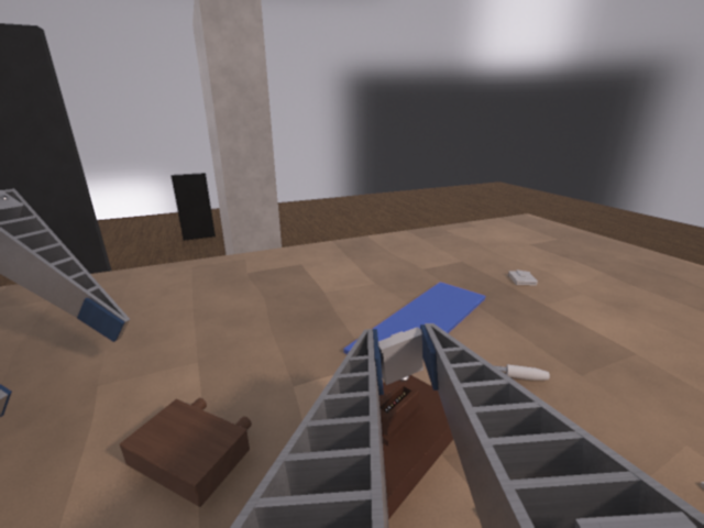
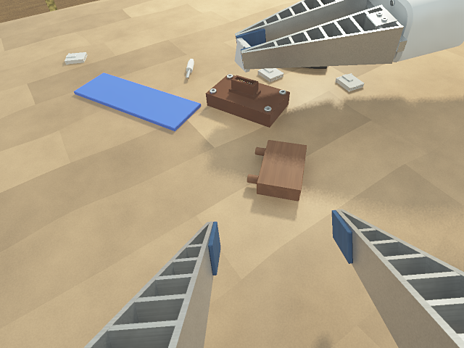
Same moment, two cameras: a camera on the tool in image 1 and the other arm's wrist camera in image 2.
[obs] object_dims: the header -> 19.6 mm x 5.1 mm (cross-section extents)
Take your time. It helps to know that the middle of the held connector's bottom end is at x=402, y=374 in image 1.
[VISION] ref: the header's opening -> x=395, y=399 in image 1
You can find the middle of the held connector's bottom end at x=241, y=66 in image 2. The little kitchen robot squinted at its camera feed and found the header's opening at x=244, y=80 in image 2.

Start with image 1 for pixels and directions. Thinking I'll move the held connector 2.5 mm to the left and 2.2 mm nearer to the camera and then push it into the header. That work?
No. Swing the held connector's rear end 5° to the right and 9° further from the camera, pivoting on its leading end. Twist it 26° anticlockwise, as seen from its rear end. Then make that move, and slide it straight in.
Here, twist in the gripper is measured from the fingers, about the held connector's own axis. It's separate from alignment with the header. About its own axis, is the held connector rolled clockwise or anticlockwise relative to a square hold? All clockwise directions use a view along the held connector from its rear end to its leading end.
Anticlockwise
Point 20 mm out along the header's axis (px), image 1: x=397, y=364
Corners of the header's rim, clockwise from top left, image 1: x=378, y=407, x=403, y=385, x=412, y=390, x=387, y=413
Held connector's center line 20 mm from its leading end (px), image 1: x=400, y=341
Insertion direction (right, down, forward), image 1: [0.00, 0.92, 0.39]
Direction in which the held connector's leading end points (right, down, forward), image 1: [0.12, 0.86, 0.50]
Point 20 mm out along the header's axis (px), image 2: x=244, y=60
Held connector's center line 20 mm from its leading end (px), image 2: x=245, y=46
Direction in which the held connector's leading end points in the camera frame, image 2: [-0.12, 0.61, 0.78]
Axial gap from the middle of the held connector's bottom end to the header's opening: 13.0 mm
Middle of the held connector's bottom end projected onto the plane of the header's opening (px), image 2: x=242, y=79
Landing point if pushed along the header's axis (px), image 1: x=401, y=396
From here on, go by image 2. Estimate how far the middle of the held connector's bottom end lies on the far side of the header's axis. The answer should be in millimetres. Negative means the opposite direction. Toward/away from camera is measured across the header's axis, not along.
2.4
